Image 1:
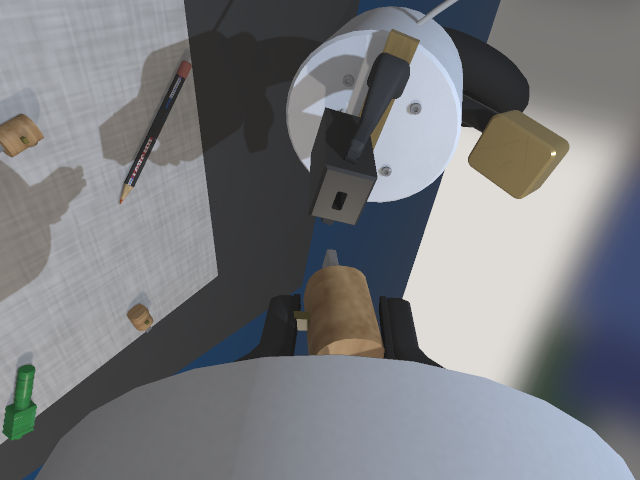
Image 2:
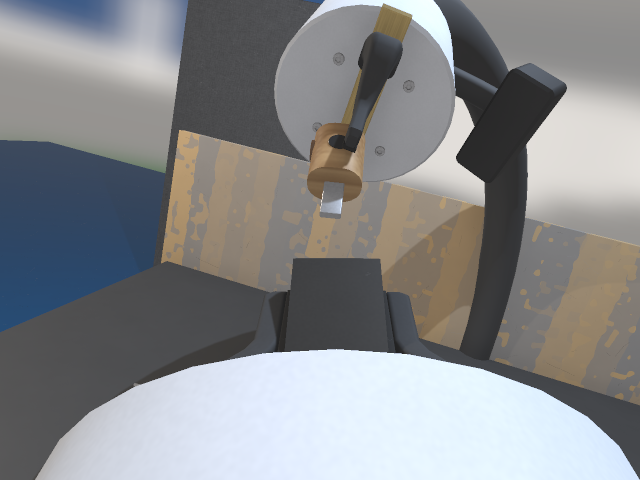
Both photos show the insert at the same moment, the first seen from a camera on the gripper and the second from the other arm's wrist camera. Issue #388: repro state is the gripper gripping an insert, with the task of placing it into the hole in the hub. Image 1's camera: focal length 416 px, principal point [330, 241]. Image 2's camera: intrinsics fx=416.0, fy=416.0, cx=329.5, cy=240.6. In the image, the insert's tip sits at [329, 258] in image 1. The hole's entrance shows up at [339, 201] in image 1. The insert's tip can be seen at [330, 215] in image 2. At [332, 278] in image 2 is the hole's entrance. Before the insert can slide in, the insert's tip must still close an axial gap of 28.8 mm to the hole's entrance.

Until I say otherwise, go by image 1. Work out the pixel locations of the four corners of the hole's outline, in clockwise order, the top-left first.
[337, 190], [348, 193], [340, 210], [330, 208]
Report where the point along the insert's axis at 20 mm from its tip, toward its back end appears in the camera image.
[337, 307]
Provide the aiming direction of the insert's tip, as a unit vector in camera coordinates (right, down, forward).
[-0.12, -0.63, 0.77]
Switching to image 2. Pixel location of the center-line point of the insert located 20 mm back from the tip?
[335, 173]
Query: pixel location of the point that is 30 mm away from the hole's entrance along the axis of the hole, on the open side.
[333, 204]
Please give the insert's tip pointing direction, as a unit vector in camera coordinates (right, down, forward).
[-0.10, 0.79, -0.60]
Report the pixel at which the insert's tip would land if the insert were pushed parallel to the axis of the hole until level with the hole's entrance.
[328, 286]
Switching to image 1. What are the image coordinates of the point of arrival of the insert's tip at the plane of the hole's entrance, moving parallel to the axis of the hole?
[328, 200]
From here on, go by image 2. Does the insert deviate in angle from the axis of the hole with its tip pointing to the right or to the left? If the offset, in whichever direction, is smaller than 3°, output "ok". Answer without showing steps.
Left
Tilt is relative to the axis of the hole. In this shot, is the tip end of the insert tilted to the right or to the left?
It's tilted to the left.
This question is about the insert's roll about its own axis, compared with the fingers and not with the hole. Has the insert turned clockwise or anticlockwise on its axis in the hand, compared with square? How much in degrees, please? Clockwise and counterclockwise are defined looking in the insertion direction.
13° clockwise
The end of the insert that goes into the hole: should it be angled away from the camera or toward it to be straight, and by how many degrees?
Toward the camera, 5°
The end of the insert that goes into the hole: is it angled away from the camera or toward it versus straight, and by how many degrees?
Away from the camera, 5°
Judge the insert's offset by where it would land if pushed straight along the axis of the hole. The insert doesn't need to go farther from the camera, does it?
No, it doesn't.
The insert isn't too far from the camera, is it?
Yes, it is.
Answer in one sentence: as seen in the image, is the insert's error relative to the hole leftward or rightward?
Its error is leftward.
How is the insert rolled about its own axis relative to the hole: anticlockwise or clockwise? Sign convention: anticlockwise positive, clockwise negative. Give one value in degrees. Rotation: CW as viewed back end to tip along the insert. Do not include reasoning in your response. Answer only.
+4
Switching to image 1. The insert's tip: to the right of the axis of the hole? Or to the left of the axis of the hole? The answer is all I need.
Left
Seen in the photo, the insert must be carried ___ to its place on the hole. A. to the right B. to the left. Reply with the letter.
A
